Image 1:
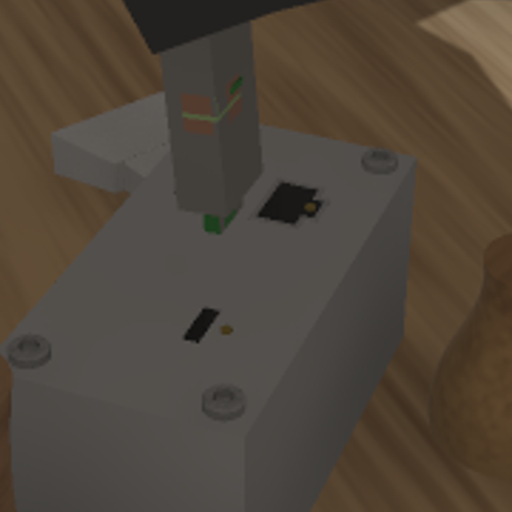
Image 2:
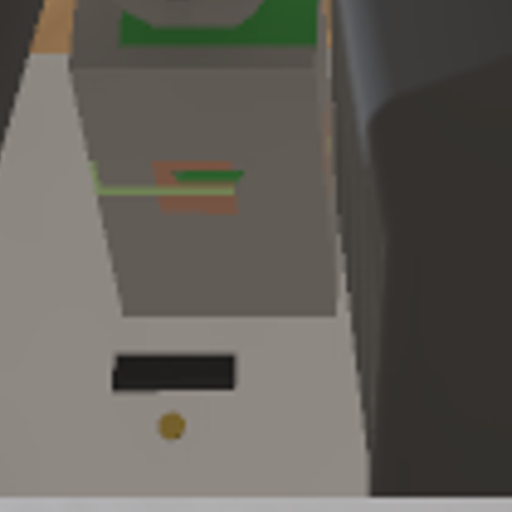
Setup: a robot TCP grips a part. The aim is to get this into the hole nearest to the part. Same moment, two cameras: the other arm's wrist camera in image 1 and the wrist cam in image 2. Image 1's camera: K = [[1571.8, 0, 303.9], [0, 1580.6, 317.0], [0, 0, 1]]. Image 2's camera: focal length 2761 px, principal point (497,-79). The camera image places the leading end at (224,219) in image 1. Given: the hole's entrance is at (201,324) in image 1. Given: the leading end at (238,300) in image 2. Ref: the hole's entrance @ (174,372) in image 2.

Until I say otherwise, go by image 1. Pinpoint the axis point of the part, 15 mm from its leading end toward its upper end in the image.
(215,133)

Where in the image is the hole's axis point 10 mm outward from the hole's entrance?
(200,273)

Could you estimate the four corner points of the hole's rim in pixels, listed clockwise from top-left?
(204,306), (221,311), (198,343), (181,338)

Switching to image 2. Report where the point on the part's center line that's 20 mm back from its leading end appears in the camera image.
(216,147)

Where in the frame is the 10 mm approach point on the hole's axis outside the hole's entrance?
(160,319)

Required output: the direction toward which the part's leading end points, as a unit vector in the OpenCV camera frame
[-0.01, 0.59, 0.81]

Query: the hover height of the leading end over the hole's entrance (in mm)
16.6

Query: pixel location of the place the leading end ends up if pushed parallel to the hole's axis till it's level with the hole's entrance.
(256,389)

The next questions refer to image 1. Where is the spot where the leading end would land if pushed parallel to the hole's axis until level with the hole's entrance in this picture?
(224,305)

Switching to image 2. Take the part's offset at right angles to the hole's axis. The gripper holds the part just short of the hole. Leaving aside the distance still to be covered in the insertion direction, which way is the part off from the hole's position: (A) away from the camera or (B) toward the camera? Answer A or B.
B

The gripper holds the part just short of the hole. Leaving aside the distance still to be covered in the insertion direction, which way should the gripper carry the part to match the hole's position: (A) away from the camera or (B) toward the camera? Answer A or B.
A

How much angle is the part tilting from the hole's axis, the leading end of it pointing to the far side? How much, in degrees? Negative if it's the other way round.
-5

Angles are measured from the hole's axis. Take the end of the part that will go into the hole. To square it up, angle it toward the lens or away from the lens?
Away from the lens

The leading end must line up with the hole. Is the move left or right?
Left

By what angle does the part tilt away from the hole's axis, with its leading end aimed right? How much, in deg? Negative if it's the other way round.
-2

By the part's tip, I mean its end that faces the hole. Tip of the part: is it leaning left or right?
Left.
